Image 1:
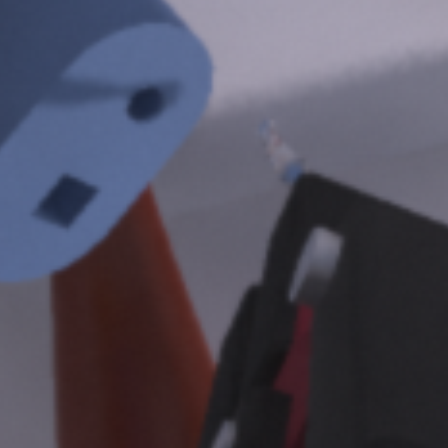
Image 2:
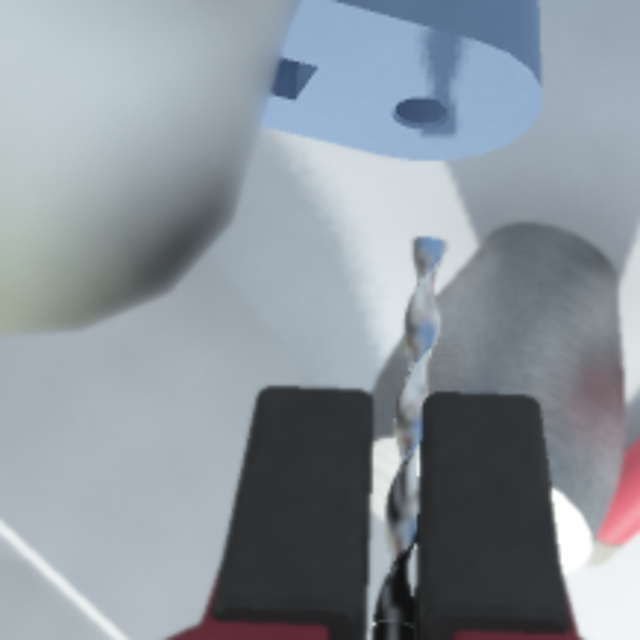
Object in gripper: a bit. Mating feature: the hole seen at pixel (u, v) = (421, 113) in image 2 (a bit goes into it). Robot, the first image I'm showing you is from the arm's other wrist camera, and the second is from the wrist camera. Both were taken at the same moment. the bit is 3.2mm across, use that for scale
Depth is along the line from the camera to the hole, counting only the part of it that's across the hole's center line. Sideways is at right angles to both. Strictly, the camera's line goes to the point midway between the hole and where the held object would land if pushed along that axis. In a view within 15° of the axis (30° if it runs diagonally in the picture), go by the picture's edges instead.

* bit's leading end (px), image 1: x=264, y=128
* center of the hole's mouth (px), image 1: x=146, y=106
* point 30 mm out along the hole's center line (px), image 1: x=290, y=295
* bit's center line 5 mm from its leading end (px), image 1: x=284, y=158
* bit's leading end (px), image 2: x=430, y=241
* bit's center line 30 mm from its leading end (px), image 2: x=397, y=587
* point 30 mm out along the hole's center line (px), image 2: x=412, y=465
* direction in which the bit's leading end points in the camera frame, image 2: [0.09, -0.76, 0.64]
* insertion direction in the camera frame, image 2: [0.03, -0.80, 0.61]
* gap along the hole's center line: 5.8 mm
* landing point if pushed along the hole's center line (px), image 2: x=431, y=183
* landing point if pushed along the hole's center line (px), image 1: x=238, y=98
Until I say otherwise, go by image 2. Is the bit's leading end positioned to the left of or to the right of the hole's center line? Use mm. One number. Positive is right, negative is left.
1.0
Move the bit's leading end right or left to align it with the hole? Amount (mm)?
left, 1.0 mm
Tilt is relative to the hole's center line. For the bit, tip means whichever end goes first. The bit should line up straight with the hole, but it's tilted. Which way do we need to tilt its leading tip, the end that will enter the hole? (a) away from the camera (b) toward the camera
b
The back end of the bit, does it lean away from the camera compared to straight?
No
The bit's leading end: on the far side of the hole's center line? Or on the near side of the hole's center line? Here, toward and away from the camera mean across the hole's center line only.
far side
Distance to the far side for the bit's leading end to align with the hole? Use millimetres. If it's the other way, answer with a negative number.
-11.6
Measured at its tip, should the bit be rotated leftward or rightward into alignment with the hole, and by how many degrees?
Leftward, 3.8°
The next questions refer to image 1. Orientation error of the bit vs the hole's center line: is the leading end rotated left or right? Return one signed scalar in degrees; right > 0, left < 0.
4.8
